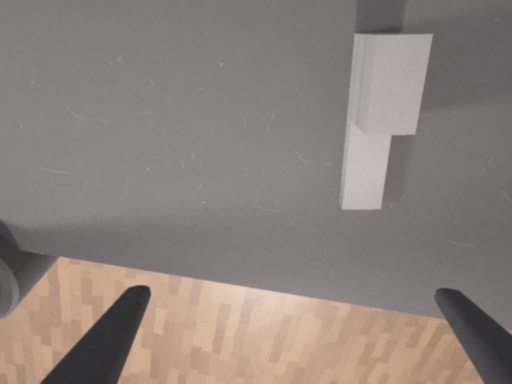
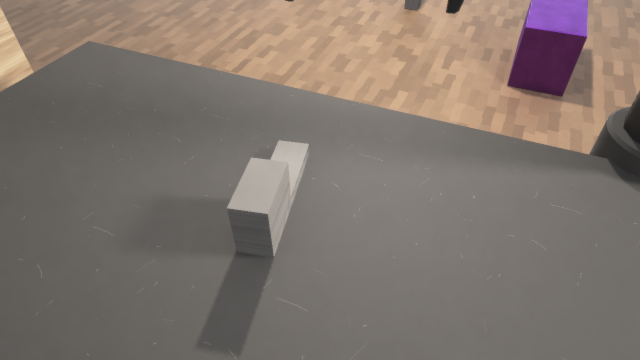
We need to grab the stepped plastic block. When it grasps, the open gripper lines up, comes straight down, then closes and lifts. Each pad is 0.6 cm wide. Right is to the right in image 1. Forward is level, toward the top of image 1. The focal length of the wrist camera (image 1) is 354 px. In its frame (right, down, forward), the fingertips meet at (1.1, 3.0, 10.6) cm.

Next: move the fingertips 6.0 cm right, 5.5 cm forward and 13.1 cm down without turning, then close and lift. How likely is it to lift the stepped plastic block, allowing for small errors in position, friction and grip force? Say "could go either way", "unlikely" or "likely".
likely

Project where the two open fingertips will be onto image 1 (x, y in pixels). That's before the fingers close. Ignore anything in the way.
(308, 59) and (458, 59)

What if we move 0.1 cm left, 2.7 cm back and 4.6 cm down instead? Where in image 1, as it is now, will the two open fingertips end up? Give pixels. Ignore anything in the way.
(183, 269) and (373, 271)

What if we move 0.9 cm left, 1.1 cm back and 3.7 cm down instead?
(158, 251) and (367, 253)

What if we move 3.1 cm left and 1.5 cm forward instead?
(34, 247) and (334, 250)
